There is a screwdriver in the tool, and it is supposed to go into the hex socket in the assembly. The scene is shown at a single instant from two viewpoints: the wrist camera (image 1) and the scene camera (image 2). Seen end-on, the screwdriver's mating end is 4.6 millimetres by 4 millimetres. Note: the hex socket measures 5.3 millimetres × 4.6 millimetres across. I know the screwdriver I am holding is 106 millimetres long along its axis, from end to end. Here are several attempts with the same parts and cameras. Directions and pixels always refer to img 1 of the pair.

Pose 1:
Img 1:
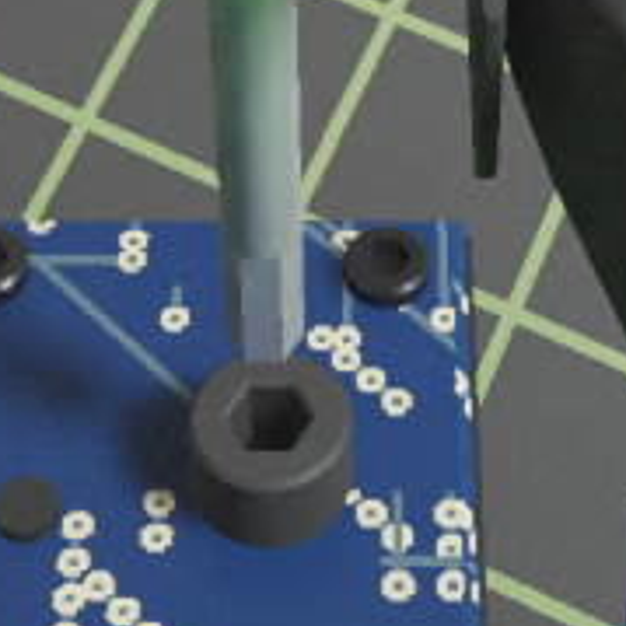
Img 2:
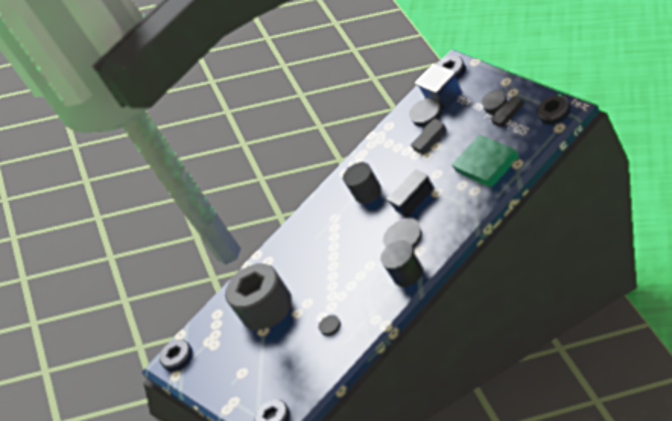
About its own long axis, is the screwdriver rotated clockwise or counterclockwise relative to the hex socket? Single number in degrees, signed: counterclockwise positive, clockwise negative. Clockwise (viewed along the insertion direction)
0

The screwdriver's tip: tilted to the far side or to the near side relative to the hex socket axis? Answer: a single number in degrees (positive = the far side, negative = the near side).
0

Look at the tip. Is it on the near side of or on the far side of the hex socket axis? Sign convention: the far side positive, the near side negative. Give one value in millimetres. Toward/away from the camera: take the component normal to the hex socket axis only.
0
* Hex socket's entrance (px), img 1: (268, 415)
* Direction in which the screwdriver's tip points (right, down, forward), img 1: [-0.01, 0.78, 0.62]
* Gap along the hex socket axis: 8 mm

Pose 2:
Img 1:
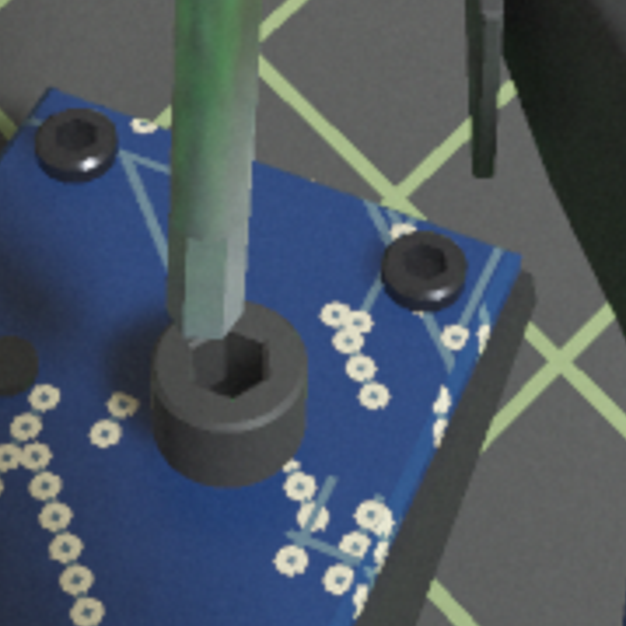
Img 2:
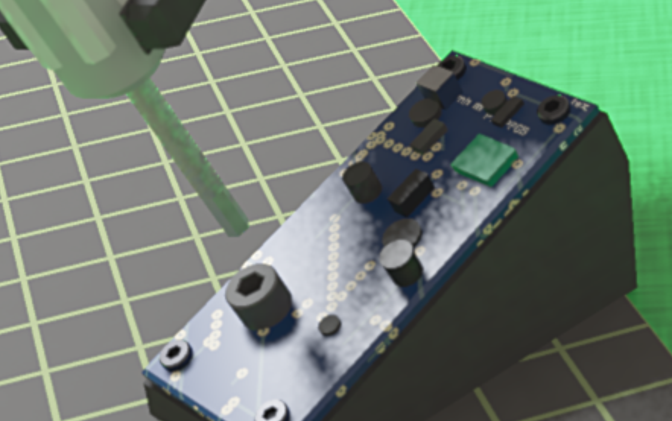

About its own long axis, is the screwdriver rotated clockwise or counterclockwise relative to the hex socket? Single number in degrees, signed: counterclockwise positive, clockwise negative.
23

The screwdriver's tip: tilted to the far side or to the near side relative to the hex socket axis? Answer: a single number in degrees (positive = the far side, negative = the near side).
1

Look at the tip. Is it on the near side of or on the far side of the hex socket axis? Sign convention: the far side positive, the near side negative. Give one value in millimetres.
-4
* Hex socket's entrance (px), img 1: (229, 360)
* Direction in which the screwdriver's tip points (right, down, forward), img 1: [-0.08, 0.76, 0.65]
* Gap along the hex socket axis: 10 mm

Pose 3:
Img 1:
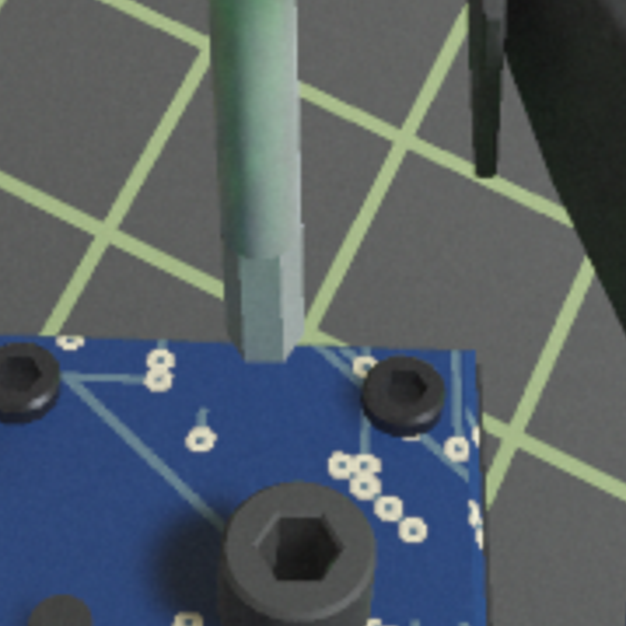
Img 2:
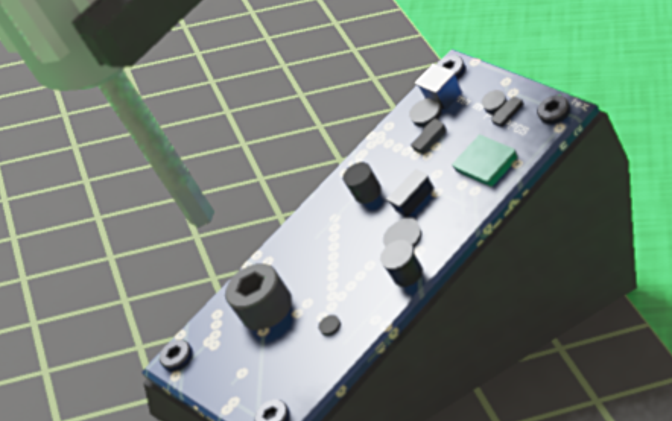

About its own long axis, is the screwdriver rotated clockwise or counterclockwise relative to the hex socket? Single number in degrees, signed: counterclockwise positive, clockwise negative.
0

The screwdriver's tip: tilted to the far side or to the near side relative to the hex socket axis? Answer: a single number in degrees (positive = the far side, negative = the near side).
0

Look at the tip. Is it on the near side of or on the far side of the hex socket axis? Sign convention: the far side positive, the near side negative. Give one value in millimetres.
1
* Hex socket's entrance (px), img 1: (298, 546)
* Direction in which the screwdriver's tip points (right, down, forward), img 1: [-0.01, 0.78, 0.62]
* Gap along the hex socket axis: 20 mm
